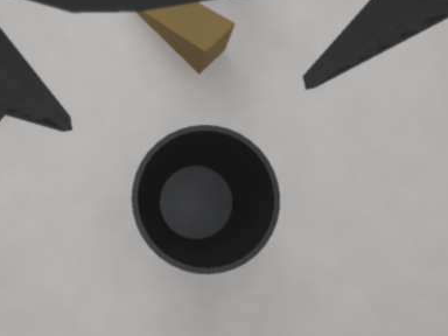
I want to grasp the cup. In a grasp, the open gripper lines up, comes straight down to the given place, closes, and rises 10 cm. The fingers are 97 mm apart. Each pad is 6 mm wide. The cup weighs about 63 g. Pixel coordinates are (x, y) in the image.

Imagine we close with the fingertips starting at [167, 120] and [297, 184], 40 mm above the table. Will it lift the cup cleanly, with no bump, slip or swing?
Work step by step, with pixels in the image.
Way in: clear.
The fingers overlap it by 34 mm from their tips.
They only catch its edge, so the first finger pushes it aside.
Answer: No
